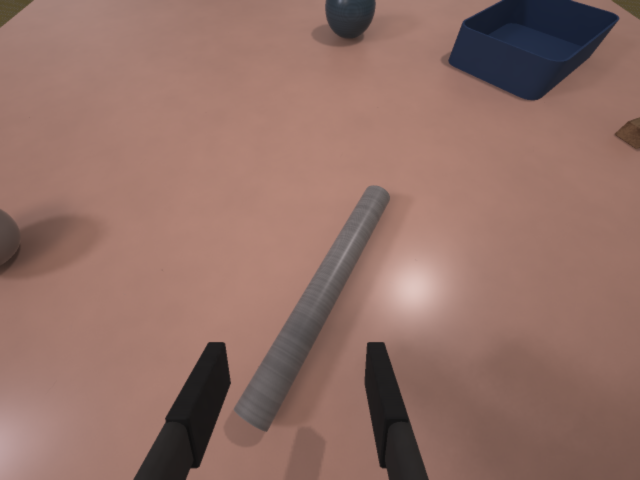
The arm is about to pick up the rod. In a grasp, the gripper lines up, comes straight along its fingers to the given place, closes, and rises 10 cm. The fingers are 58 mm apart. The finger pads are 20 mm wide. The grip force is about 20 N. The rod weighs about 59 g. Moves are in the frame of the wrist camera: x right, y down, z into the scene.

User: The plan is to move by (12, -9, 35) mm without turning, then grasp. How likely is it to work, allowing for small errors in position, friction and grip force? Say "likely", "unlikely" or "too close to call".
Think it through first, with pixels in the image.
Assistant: Open fingertips: (270, 319) and (376, 319)
Their height above the table: 34 mm
Way in: clear.
Between the pads: nothing. They close 7 mm to the side of it.
Answer: unlikely

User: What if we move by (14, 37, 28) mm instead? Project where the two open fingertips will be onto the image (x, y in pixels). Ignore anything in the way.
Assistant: (272, 410) and (382, 410)

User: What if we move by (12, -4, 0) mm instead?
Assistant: (255, 352) and (392, 352)

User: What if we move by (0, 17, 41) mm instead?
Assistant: (252, 359) and (353, 359)
